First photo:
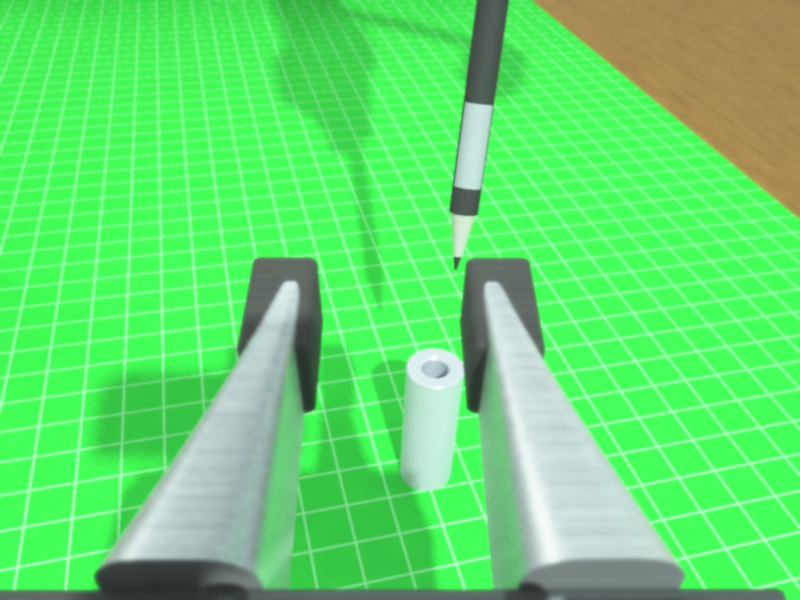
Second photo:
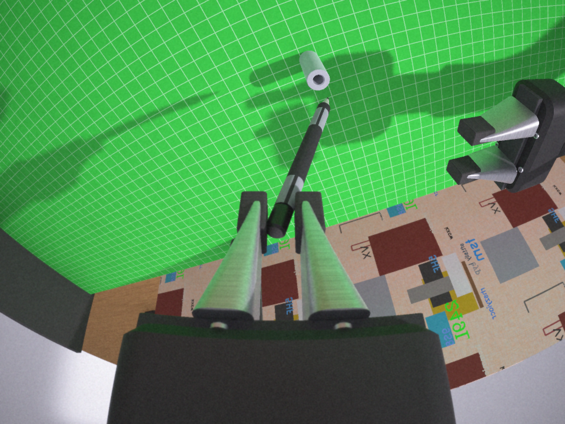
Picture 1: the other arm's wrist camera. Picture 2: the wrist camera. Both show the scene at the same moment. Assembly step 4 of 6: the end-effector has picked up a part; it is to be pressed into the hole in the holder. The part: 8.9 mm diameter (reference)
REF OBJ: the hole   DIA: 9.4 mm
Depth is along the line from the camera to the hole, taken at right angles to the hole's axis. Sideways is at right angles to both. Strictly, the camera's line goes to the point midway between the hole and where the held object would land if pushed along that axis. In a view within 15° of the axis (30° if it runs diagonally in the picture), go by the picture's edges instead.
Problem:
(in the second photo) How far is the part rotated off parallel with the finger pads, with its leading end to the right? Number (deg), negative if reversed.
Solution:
16

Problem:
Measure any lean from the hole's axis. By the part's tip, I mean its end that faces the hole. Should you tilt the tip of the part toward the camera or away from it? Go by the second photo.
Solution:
toward

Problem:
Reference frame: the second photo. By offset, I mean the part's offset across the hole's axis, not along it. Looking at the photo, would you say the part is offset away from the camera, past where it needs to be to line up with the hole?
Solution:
No
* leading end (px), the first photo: (455, 269)
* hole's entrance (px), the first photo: (435, 367)
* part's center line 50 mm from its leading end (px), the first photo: (478, 104)
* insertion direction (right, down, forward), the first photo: [-0.04, 0.78, 0.62]
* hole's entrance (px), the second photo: (318, 80)
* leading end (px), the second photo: (327, 97)
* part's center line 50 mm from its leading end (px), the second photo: (314, 130)
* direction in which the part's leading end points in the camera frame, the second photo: [0.27, -0.68, 0.68]
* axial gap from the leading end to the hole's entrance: 41.9 mm
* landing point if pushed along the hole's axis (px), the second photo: (318, 76)
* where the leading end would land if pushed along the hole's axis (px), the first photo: (445, 367)
